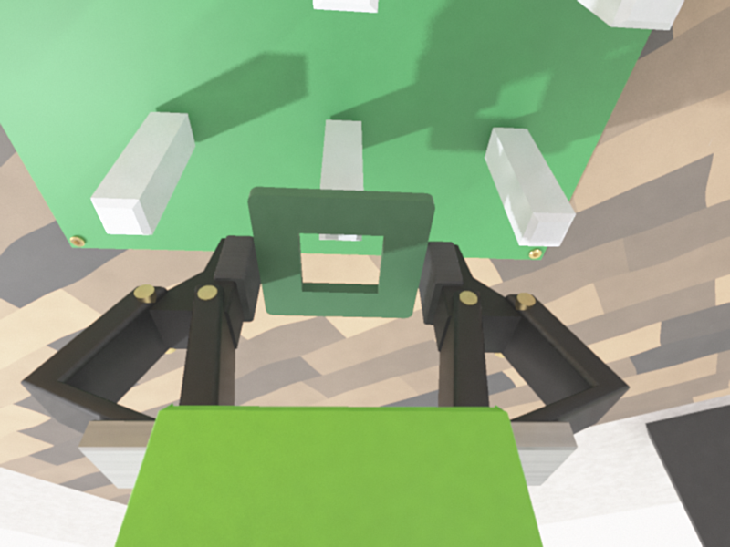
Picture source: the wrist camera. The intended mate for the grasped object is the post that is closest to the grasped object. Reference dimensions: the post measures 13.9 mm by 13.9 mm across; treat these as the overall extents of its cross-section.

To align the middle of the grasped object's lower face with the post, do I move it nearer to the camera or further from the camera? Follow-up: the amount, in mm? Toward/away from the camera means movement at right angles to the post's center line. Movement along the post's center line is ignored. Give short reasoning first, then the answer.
Leading end at [341, 256], post at [340, 227]
Gap along the axis ≈ 8.2 mm
Pushed straight on, it lands at [341, 238]
Its miss has a component of 10.8 px further from the camera
Scale that way ≈ 2.38 px/mm
Offset = 10.8 / 2.38 = 4.5 mm
Final answer: Nearer, 4.5 mm
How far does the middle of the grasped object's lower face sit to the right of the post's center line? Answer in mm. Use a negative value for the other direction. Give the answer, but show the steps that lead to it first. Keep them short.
Leading end at [341, 256], post at [340, 227]
Gap along the axis ≈ 8.2 mm
Pushed straight on, it lands at [341, 238]
Its miss has a component of 1.1 px to the right
Scale that way ≈ 3.14 px/mm
Offset = 1.1 / 3.14 = 0.4 mm
Final answer: 0.4
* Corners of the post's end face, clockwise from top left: [324, 214], [357, 215], [355, 240], [325, 239]
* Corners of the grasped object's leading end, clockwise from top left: [248, 185], [434, 192], [410, 309], [268, 305]
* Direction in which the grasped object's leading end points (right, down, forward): [-0.02, -0.72, 0.70]
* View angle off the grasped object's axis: 44°
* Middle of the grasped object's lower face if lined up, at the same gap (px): [340, 245]
